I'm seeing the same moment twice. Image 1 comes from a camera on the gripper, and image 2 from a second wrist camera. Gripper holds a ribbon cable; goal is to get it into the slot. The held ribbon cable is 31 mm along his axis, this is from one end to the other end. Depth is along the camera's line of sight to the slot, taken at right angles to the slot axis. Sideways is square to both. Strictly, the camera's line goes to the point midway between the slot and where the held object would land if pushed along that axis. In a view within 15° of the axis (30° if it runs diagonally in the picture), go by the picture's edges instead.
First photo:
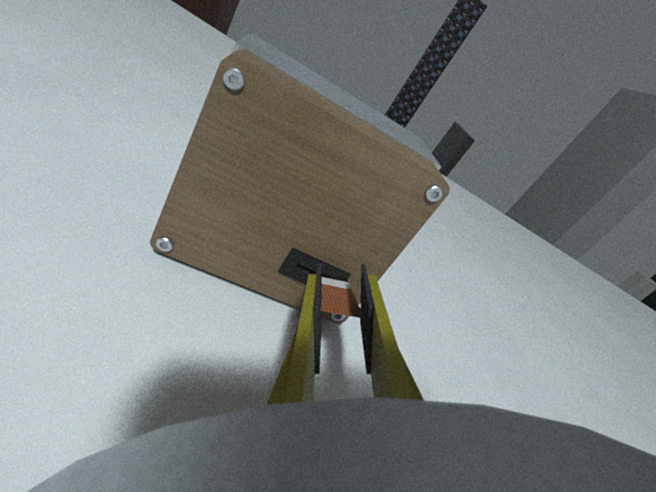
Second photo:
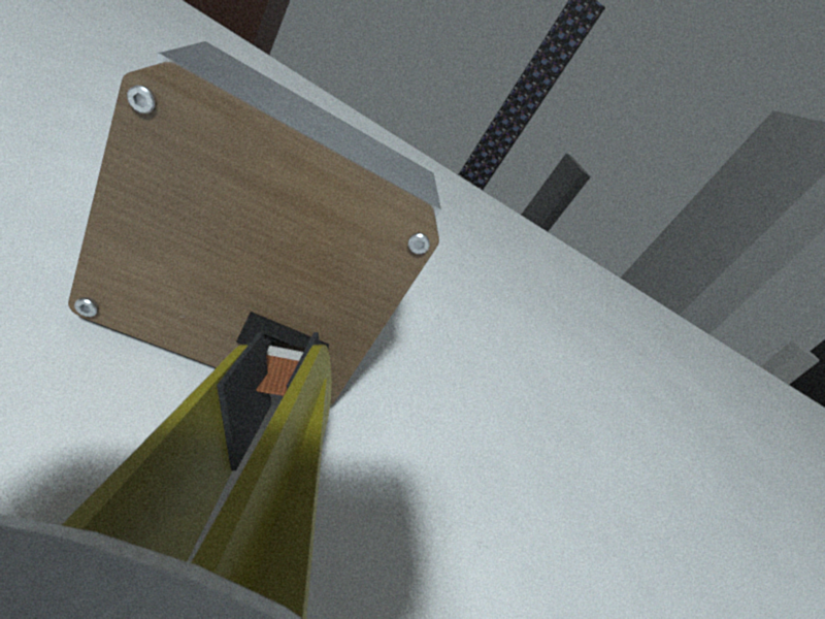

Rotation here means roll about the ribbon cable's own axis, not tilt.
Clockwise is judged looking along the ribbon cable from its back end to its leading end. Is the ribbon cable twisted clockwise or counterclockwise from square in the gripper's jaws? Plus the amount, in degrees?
clockwise, 16 degrees
